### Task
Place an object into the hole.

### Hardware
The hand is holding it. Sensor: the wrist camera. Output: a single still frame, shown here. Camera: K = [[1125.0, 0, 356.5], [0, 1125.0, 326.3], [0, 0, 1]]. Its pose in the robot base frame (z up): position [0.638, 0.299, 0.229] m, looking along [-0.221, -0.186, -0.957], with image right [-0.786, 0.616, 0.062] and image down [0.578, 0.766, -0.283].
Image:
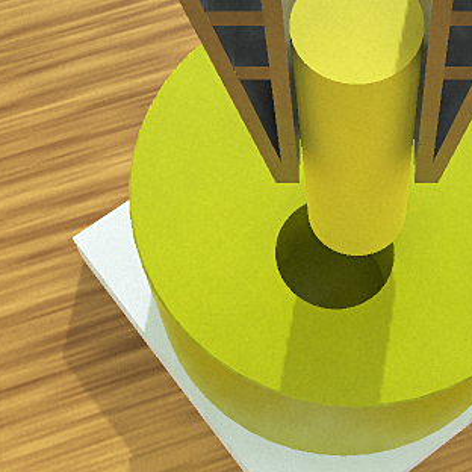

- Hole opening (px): (335, 252)
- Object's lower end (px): (357, 210)
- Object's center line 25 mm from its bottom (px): (357, 135)
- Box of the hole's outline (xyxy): [275, 197, 394, 309]
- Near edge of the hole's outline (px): (326, 308)
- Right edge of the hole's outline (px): (393, 260)
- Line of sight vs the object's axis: 24 degrees
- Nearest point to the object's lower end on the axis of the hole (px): (336, 239)
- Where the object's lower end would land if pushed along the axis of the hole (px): (354, 223)
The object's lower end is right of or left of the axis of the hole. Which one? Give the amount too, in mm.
2.5 mm right
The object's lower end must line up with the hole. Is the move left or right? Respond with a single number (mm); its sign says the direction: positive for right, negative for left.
-2.5
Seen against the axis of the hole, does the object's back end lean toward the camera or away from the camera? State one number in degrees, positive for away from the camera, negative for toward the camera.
1
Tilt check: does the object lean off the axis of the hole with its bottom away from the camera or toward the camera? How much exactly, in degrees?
1 degree toward
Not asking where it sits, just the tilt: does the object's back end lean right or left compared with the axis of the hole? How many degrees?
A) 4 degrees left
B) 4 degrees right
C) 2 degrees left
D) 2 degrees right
A
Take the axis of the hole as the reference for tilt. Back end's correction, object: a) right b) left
a
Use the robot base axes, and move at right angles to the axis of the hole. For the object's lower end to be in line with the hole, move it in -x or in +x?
+x
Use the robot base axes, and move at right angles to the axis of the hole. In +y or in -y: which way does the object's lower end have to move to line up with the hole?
+y
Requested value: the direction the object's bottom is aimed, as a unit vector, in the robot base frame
[-0.03, 0.06, -1.00]
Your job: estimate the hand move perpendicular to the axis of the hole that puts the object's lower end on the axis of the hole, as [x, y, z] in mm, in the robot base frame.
[5.6, 2.0, 0.0]
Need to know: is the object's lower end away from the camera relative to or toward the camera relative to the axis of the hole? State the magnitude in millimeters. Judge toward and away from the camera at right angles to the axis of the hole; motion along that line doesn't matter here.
5.4 mm away
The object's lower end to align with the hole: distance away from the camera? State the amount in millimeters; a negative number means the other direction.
-5.4
